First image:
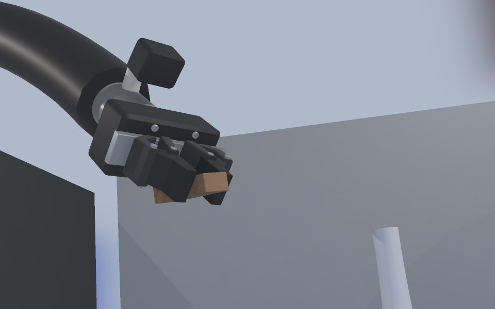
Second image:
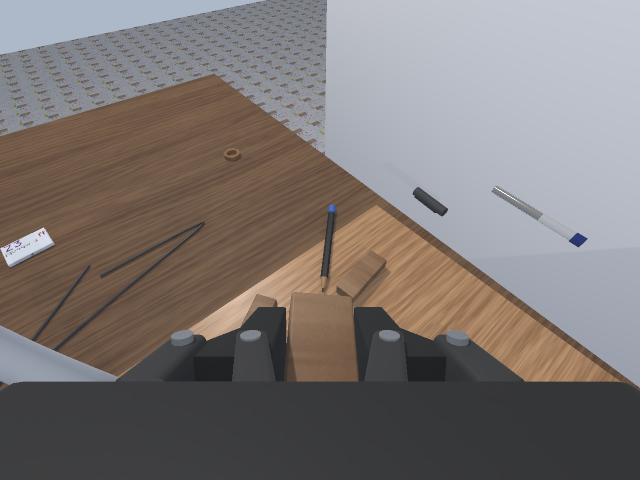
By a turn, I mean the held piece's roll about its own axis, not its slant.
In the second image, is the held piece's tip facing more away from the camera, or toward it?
away

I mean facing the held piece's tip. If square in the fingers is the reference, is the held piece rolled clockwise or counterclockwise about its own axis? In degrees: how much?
counterclockwise, 8°

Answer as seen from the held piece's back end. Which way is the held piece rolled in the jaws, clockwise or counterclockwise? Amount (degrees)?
clockwise, 8°

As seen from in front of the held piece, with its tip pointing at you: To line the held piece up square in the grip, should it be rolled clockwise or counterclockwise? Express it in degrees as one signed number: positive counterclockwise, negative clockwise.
-8

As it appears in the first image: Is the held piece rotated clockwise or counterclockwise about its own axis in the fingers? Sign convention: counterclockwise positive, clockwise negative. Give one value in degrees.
8
